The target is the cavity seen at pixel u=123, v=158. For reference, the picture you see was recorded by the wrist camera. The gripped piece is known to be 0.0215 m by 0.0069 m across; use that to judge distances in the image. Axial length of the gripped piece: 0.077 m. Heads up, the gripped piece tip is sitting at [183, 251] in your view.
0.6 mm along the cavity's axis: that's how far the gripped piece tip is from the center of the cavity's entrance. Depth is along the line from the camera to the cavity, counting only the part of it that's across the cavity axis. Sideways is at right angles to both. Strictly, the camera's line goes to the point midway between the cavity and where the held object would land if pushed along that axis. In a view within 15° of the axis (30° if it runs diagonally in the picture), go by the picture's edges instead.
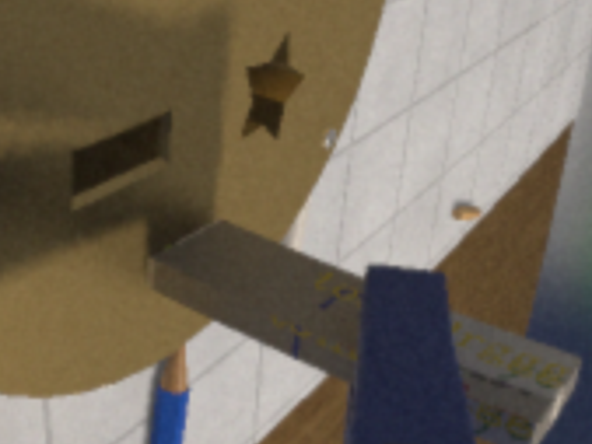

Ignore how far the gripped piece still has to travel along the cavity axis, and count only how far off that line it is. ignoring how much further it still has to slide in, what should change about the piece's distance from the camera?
make it closer

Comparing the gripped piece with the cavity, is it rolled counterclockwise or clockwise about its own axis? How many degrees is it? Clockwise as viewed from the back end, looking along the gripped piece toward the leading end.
0 degrees

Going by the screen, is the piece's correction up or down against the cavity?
The correction is up on the screen.

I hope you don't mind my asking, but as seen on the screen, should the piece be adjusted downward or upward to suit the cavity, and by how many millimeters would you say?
Upward, 11 mm

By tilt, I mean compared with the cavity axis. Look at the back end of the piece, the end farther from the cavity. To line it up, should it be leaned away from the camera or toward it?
Away

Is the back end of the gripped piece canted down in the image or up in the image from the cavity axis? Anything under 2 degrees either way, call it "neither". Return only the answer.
neither

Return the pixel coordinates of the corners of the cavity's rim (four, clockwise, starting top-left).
[78, 156], [166, 118], [164, 160], [77, 201]

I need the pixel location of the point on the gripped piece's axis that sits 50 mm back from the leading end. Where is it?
[411, 350]

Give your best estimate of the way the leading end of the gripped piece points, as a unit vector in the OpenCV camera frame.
[-0.88, -0.23, 0.42]

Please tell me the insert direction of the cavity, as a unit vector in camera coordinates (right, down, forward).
[-0.89, -0.23, 0.39]

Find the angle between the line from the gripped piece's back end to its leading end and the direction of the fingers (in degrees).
62 degrees

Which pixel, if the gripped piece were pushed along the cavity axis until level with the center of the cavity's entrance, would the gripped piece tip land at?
[181, 250]

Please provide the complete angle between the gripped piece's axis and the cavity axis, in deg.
2 degrees
